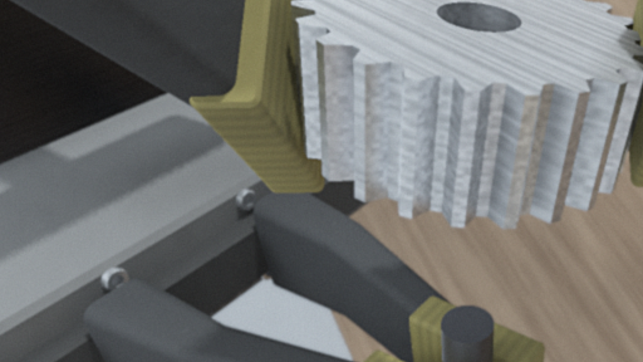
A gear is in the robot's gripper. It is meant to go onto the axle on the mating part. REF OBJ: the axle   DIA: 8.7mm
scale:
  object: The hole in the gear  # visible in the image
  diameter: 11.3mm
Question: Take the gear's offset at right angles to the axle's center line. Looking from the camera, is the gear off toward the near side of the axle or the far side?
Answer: Far side
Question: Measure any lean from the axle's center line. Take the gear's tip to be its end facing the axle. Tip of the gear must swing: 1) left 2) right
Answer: 2
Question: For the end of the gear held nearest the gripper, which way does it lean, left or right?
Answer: right
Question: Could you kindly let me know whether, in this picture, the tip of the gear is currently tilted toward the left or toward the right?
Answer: The tip is tilted toward the left.
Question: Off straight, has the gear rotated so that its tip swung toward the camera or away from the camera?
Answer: Toward the camera
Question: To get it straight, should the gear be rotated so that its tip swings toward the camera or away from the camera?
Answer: Away from the camera
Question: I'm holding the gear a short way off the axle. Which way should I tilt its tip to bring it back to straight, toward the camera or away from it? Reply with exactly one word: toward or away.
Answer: away
